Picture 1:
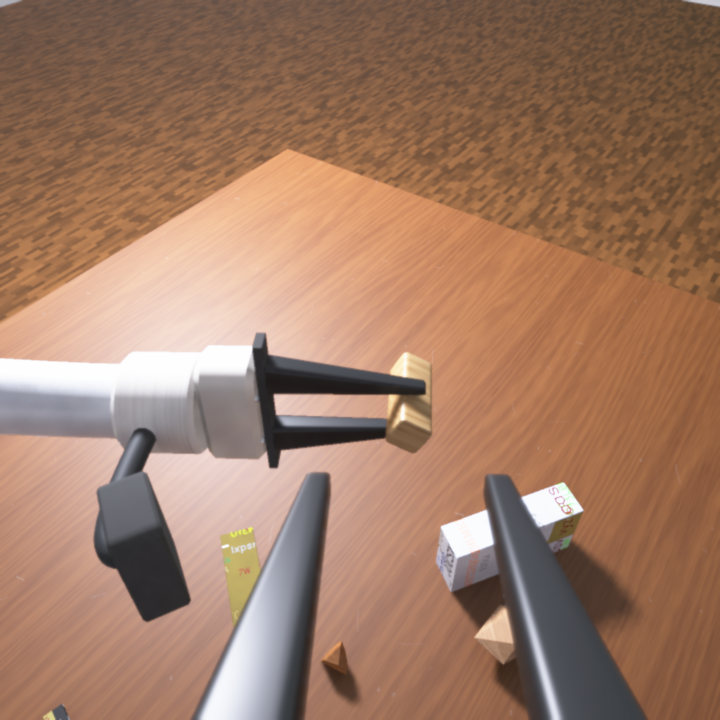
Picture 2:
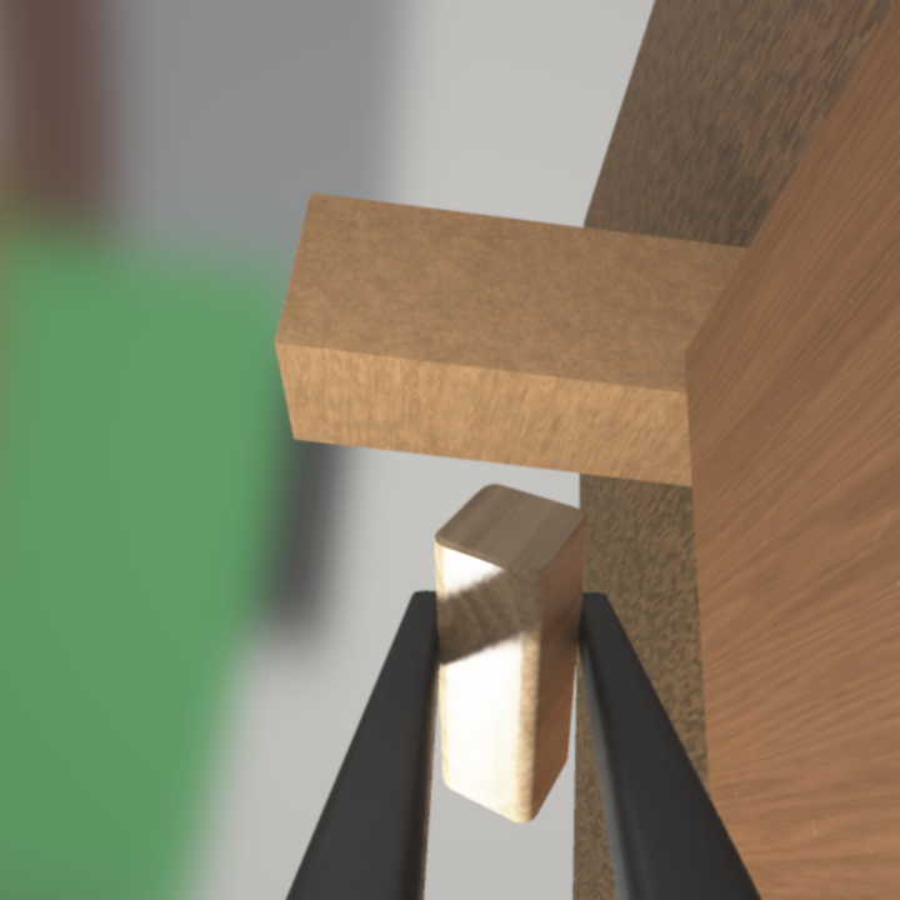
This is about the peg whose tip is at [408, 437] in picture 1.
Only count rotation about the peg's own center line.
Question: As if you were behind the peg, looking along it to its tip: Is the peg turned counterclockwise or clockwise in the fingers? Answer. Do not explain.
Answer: Counterclockwise
